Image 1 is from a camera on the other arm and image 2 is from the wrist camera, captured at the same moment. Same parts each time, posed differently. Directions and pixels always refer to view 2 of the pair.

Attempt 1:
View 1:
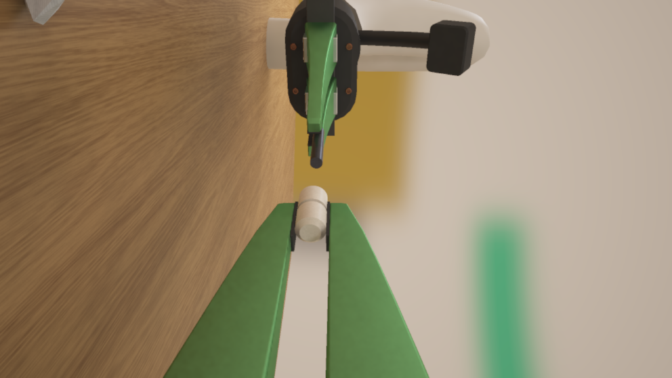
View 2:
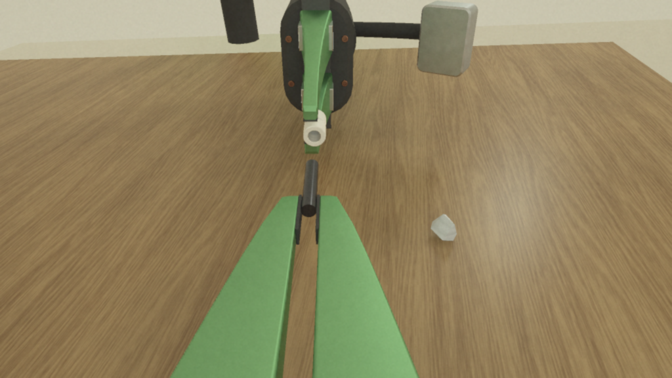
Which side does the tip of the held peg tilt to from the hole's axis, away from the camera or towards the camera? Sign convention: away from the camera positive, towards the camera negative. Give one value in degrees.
0.0
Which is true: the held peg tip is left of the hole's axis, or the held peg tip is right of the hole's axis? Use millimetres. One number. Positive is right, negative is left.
0.0
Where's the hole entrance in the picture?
x=314, y=136

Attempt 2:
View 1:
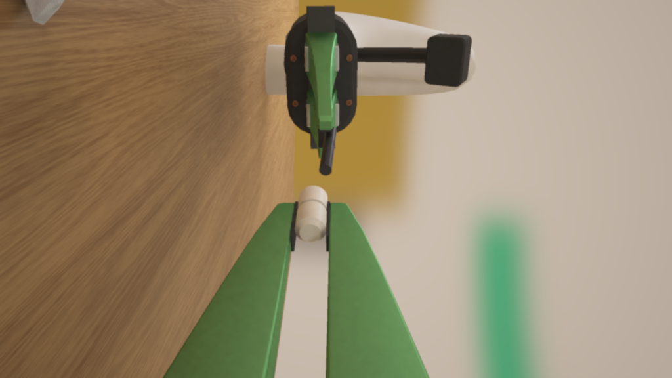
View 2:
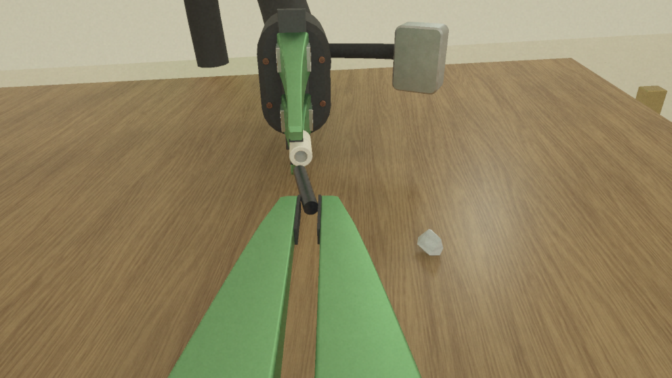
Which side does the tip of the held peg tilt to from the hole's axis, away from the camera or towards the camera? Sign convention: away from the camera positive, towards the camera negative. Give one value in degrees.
+3.6
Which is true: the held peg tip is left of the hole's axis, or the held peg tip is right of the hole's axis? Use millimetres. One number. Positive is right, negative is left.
-0.8
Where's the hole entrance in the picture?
x=300, y=156
